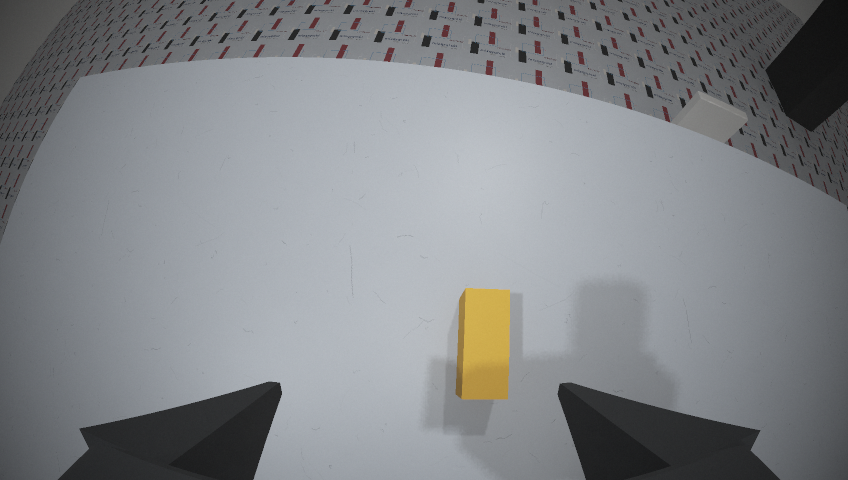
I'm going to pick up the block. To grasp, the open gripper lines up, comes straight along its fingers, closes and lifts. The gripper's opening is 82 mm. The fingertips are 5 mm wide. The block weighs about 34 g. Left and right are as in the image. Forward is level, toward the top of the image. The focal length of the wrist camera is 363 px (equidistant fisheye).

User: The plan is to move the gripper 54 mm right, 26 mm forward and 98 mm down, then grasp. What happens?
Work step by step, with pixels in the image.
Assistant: Open fingertips: (443, 333) and (580, 327)
Their height above the table: 4 mm
Way in: clear.
The fingers overlap it by 31 mm from their tips.
Width at the pads: 22 mm
Once gripped, the pads press on it head-on.
Weight: about 34 g
Center of mass: (481, 345)
The pads can hold that.
Answer: It's held firmly, and lifts cleanly.

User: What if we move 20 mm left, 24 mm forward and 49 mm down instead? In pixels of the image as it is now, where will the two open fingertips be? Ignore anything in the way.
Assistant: (281, 323) and (468, 328)

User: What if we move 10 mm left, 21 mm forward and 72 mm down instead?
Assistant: (317, 337) and (483, 339)

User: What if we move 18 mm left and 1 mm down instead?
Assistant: (231, 381) and (499, 393)
